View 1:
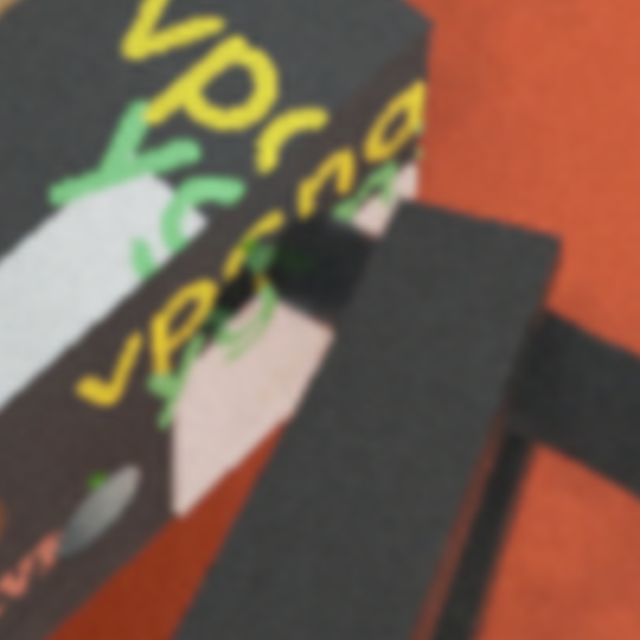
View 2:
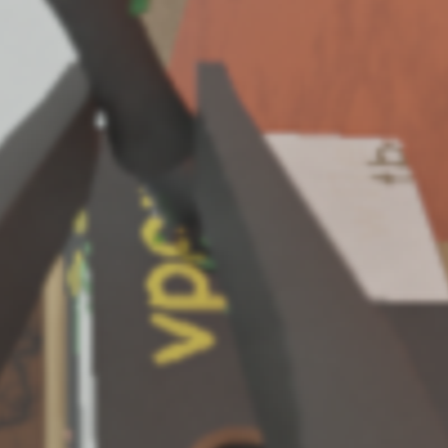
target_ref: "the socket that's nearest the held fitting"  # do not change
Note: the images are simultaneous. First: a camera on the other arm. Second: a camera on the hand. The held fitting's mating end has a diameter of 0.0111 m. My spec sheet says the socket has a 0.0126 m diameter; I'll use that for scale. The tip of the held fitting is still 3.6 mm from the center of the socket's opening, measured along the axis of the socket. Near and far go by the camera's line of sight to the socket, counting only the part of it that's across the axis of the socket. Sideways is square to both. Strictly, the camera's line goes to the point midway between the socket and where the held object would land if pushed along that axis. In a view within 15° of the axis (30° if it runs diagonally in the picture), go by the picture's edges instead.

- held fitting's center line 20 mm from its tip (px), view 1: [444, 327]
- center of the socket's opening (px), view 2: [211, 242]

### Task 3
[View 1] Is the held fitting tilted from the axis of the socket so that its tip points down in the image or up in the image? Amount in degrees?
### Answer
11 degrees down

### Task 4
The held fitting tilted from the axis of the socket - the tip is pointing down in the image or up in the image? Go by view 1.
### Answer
down
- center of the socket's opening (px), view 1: [246, 289]
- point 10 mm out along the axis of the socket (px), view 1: [315, 351]
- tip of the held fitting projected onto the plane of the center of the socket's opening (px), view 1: [281, 237]

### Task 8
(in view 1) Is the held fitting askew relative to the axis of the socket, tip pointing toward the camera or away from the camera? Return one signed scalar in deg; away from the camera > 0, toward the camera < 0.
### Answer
+25
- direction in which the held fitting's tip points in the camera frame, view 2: [0.28, 0.75, 0.60]
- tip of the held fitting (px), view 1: [306, 259]
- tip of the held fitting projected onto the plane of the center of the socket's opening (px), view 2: [181, 218]

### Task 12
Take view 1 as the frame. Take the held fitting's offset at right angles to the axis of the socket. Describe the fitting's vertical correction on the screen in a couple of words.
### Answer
Move it down
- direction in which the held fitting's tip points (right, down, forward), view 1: [-0.64, -0.24, 0.73]
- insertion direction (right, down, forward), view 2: [-0.18, 0.78, 0.59]
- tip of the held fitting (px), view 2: [185, 204]
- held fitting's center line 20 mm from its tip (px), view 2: [150, 128]

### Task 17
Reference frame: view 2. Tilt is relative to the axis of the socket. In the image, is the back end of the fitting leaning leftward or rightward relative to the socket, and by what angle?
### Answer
Leftward, 26°

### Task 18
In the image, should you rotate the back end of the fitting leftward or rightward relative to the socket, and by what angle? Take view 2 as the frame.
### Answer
Rightward, 26°
